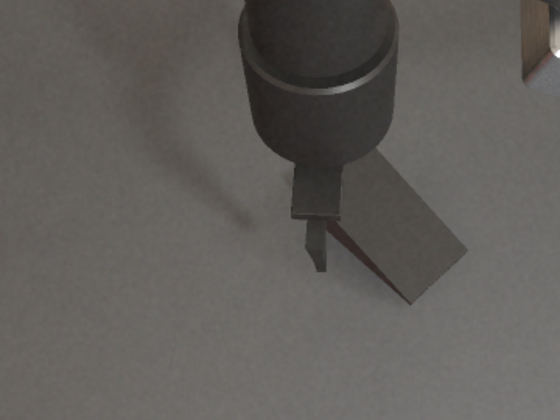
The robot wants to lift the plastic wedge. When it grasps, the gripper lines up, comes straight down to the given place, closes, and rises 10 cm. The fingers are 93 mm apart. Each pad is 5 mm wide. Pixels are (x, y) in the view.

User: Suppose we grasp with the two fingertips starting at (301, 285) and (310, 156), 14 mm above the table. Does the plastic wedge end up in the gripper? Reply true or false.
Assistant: false
